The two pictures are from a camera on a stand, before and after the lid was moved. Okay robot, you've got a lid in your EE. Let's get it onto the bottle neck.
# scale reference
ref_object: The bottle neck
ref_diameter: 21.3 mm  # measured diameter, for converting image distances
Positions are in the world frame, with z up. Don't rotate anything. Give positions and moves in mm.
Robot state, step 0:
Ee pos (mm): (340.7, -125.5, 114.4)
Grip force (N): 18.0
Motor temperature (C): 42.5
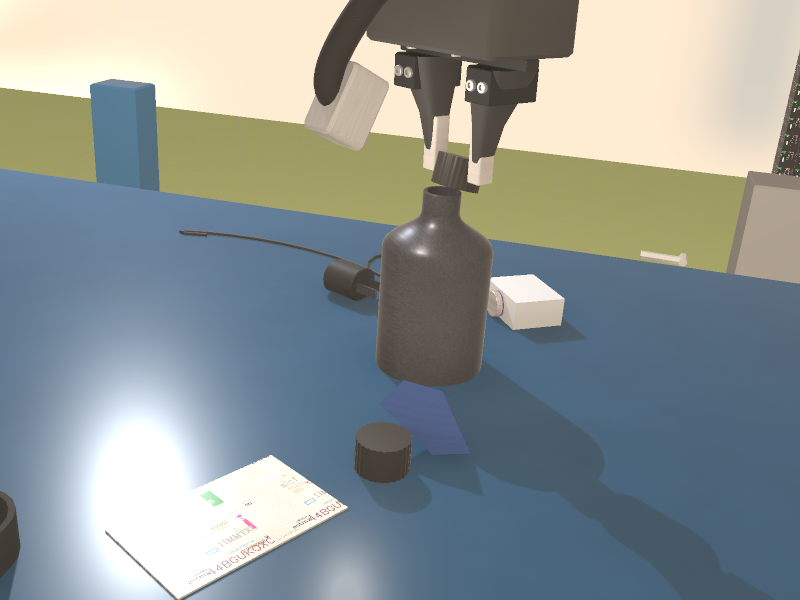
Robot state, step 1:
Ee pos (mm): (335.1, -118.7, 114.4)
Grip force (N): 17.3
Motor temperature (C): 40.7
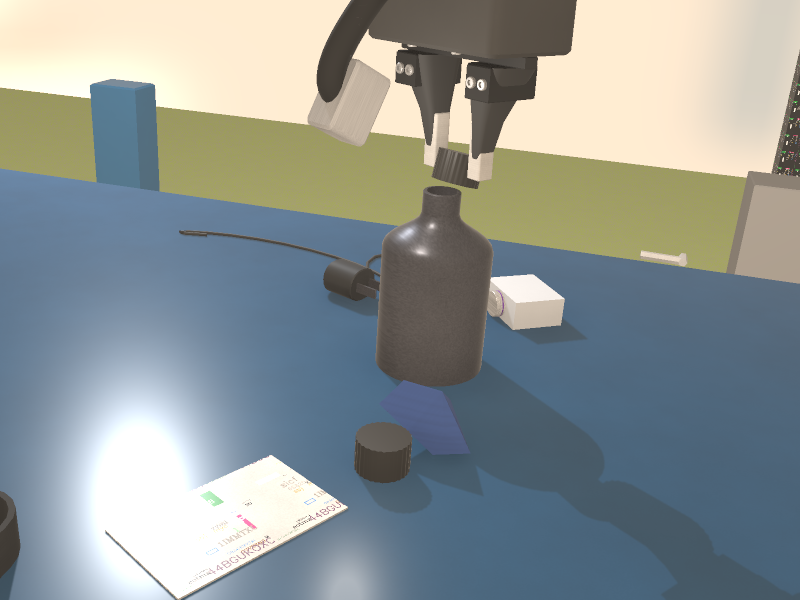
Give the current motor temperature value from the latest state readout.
40.7 C

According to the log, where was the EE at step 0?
(340.7, -125.5, 114.4)
